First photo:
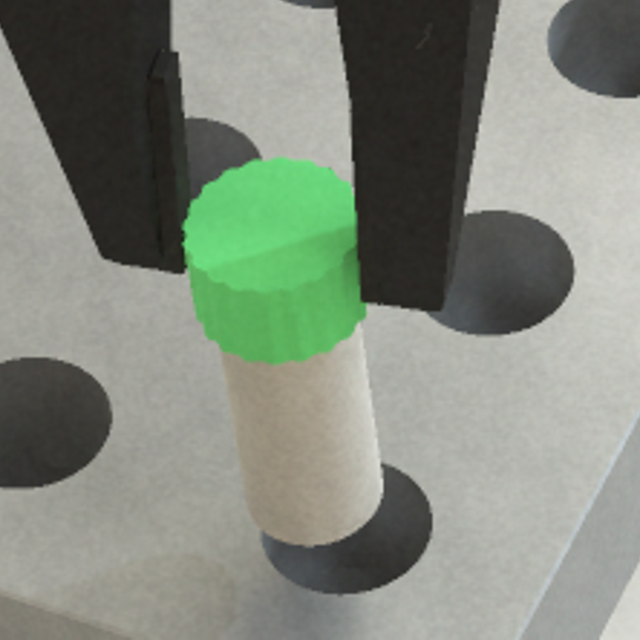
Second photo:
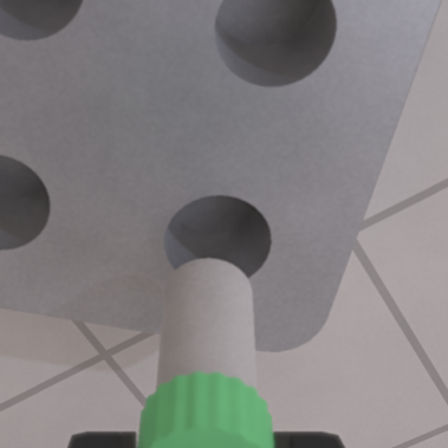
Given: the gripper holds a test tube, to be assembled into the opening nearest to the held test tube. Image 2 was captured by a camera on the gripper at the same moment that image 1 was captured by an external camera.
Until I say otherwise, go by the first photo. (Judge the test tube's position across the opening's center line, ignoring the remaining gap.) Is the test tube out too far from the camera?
No

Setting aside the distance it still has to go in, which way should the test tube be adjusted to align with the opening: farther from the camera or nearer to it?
Farther

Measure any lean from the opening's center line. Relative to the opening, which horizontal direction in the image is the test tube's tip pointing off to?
Right

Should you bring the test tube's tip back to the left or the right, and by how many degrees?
The left, 2°

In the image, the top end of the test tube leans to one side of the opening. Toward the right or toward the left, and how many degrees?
Toward the left, 2°

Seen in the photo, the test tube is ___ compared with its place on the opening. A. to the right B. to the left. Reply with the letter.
B

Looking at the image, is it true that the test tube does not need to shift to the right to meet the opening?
No

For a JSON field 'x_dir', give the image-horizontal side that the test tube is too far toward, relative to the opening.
left
